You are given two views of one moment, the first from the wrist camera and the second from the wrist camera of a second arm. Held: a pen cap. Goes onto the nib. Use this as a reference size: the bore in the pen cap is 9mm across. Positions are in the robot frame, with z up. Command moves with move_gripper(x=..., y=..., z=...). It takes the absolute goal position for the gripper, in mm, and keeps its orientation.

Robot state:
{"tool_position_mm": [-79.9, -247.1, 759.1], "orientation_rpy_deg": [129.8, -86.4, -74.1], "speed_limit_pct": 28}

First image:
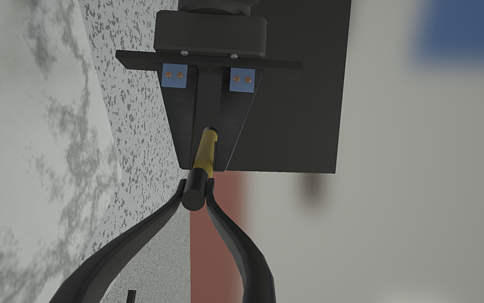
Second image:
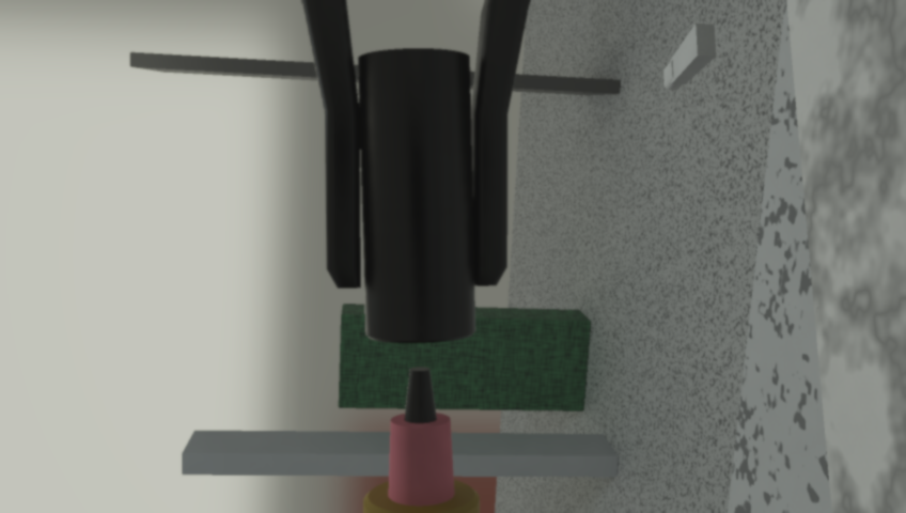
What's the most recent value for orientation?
[129.8, -86.4, -74.1]
